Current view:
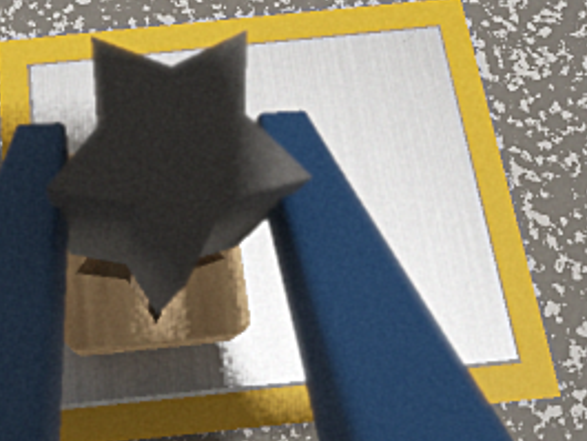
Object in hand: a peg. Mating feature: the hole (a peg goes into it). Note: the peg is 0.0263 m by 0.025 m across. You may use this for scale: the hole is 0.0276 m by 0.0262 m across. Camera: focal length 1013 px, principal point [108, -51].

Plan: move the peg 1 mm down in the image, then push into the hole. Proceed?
No. That move goes the wrong way. Roll the peg 3° counterclockwise, as seen from its top. Move the peg 1 mm up in the image. Then slide it straight in.
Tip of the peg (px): [152, 222]
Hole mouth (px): [148, 240]
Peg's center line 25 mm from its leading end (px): [159, 198]
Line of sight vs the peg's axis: 8°
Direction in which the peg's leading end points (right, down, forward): [0.00, 0.38, 0.93]

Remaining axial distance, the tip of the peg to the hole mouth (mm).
Can't tell exactly when looking along the axis: about 22 to 43 mm. A side view would settle it.
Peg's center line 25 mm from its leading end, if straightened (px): [155, 192]
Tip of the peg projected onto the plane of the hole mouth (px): [150, 247]
